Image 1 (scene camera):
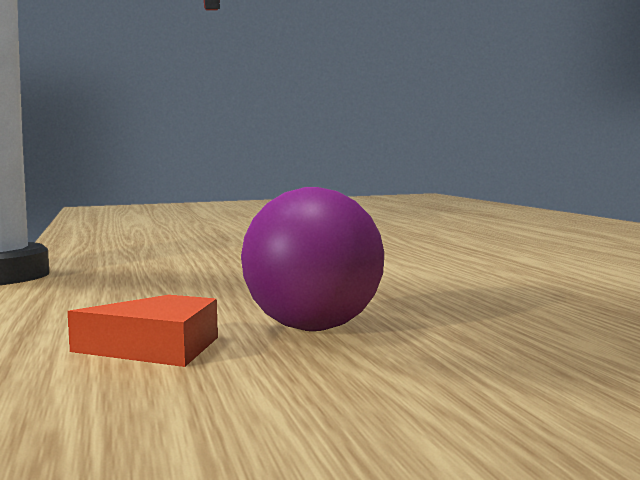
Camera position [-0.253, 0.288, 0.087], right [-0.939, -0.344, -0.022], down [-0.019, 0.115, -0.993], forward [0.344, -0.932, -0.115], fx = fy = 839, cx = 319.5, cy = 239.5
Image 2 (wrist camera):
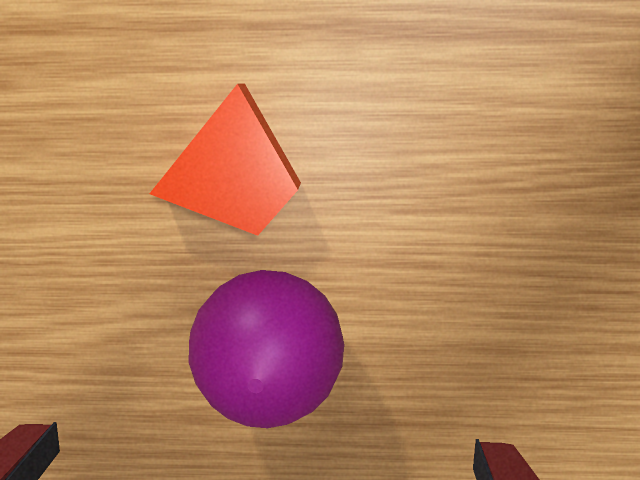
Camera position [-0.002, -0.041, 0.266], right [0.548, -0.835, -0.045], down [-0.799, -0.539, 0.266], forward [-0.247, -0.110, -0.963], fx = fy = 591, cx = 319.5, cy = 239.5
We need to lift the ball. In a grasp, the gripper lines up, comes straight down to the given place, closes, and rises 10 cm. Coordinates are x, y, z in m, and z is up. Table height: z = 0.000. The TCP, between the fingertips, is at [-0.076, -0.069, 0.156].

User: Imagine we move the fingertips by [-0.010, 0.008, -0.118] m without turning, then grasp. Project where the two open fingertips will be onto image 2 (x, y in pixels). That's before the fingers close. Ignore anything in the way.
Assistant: [164, 276] and [382, 282]

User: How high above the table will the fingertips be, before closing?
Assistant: 0.038 m

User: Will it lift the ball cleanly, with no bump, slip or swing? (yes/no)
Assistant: no
